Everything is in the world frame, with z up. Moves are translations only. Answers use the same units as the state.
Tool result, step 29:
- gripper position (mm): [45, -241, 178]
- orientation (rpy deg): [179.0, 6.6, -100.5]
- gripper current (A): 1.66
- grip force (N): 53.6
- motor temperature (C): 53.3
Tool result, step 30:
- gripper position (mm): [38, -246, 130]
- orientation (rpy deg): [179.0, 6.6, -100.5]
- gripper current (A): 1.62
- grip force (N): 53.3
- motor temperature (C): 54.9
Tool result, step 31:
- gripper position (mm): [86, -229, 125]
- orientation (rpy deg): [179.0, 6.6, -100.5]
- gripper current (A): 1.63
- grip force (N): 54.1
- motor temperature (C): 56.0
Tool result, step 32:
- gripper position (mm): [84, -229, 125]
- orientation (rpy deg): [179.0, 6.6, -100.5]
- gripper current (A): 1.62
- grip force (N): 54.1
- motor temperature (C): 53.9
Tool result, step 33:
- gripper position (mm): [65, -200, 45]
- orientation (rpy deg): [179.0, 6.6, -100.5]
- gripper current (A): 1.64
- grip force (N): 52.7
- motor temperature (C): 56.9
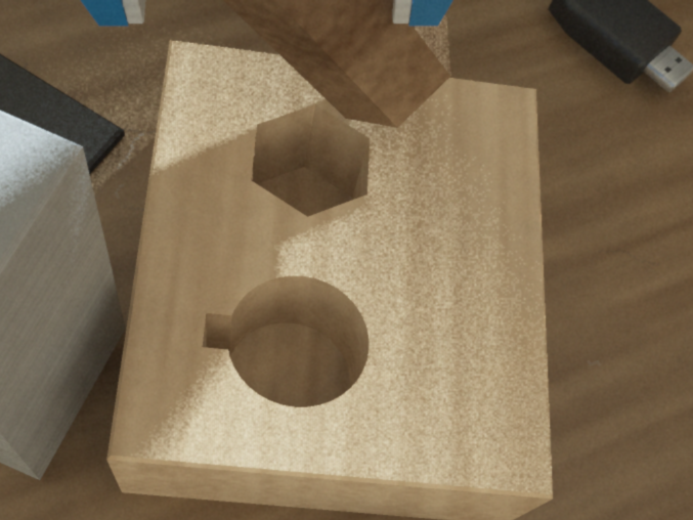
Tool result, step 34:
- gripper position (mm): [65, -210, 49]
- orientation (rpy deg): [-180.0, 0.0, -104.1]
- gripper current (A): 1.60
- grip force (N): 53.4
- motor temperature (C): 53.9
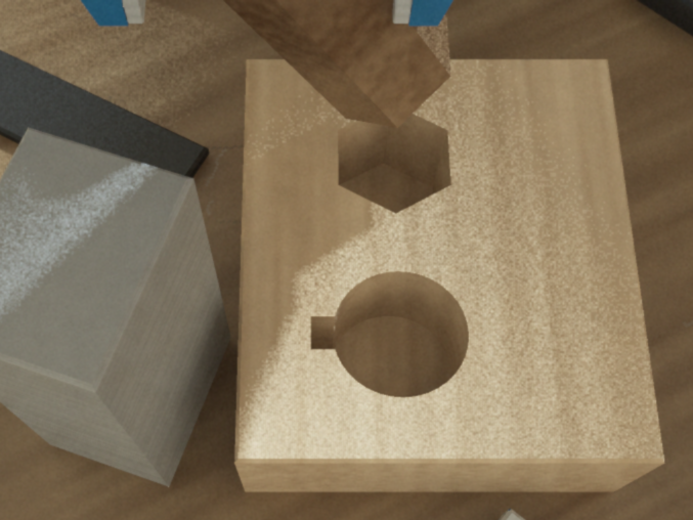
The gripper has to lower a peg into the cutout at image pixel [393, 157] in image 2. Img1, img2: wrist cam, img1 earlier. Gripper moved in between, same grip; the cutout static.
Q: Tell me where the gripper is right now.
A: [65, -210, 49]
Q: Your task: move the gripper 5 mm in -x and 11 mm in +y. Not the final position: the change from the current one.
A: [-5, 11, 0]
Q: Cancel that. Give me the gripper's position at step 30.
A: [38, -246, 130]
